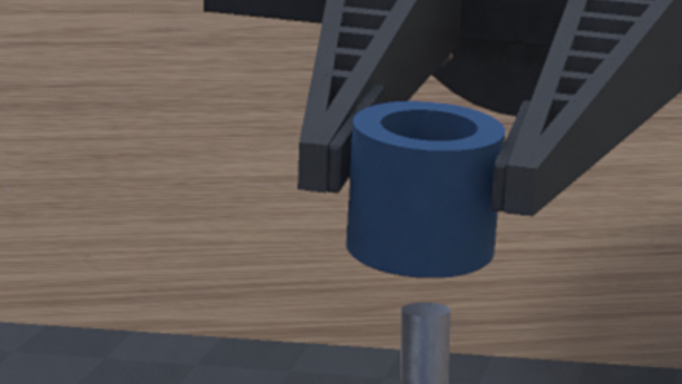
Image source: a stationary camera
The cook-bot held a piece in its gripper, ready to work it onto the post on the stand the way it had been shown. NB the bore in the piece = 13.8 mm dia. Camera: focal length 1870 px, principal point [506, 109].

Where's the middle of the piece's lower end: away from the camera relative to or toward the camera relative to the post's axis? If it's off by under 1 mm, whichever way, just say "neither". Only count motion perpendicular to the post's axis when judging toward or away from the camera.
away
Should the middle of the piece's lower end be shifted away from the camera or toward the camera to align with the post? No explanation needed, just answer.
toward
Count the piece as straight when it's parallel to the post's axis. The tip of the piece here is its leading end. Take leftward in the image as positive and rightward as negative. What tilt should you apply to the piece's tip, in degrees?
-3°
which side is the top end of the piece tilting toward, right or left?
right
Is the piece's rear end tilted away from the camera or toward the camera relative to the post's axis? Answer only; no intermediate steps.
toward
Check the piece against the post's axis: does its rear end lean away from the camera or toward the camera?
toward
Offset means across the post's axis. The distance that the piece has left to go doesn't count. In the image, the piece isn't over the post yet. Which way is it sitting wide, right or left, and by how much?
Left, 1 mm
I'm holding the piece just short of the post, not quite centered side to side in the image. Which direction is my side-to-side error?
Leftward.
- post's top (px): [425, 309]
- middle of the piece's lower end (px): [420, 249]
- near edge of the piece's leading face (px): [418, 279]
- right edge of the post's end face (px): [450, 309]
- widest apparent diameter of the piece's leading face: 148 px
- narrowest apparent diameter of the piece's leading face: 56 px
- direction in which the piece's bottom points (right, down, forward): [-0.08, 0.95, 0.30]
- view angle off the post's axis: 73 degrees
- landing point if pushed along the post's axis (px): [418, 303]
